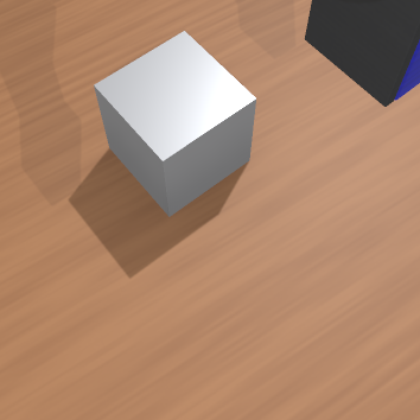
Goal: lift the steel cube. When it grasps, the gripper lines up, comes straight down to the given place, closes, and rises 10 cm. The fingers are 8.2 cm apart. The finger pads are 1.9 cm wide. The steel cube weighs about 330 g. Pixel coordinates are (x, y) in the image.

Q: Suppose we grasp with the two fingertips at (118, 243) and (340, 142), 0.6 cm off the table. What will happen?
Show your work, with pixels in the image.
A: Way in: clear.
The fingers overlap it by 2.8 cm from their tips.
They meet a corner or a slope.
That's too steep for friction to hold.
Answer: It slips out as the fingers close.
